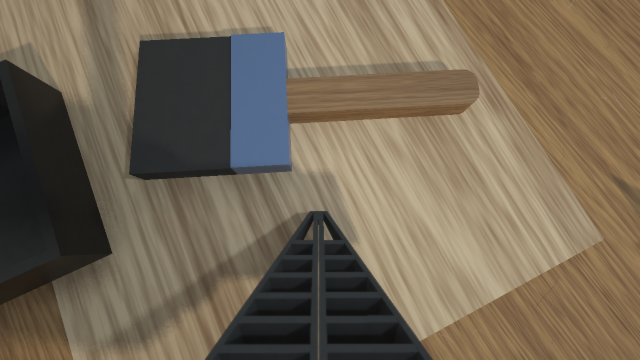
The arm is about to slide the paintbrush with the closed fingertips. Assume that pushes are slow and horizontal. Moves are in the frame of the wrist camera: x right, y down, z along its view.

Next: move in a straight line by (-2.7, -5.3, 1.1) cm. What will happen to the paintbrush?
It slides, and turns clockwise by about 10° (seen from above).

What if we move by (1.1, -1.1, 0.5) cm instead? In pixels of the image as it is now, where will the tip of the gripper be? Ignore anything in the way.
(341, 189)

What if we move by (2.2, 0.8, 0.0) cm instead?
(368, 232)

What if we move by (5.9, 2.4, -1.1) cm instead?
(463, 275)
